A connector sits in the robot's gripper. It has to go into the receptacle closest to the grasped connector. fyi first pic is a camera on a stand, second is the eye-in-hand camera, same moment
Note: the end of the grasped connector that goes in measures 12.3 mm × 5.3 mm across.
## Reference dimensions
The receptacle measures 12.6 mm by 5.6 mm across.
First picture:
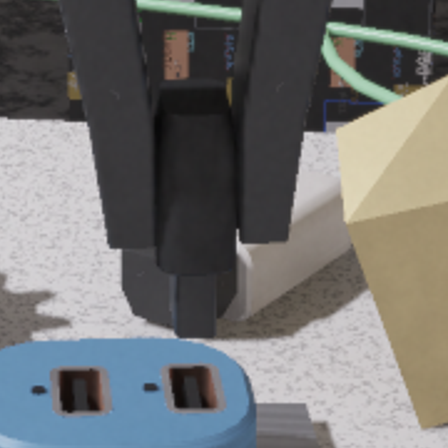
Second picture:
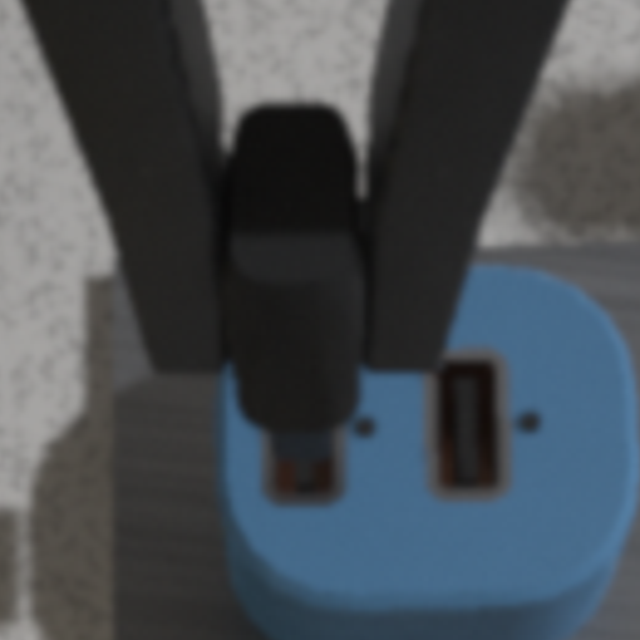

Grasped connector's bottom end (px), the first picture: (192, 319)
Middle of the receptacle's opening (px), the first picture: (192, 388)
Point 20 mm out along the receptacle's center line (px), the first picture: (194, 248)
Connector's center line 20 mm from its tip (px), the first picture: (193, 177)
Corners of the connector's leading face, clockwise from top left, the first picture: (169, 300), (209, 299), (216, 339), (175, 339)
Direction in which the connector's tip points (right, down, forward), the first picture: [0.03, 0.93, 0.36]
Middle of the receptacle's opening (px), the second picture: (303, 429)
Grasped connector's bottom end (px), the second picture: (301, 393)
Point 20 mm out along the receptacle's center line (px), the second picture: (297, 319)
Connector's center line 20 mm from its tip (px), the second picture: (295, 271)
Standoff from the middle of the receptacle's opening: 9 mm
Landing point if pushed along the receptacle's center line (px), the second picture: (303, 441)
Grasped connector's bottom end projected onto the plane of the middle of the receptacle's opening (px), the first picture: (191, 384)
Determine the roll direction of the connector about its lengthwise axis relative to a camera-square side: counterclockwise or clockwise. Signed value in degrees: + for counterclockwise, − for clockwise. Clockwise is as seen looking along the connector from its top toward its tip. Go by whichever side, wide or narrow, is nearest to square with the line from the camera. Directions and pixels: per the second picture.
-2.5
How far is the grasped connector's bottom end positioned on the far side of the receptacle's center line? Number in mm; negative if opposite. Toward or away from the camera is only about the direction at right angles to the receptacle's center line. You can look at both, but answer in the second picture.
-1
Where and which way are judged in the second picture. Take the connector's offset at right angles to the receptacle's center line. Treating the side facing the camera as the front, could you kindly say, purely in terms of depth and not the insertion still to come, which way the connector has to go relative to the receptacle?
Toward the back
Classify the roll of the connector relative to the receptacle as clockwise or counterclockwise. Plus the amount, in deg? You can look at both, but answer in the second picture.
Clockwise, 1.0°
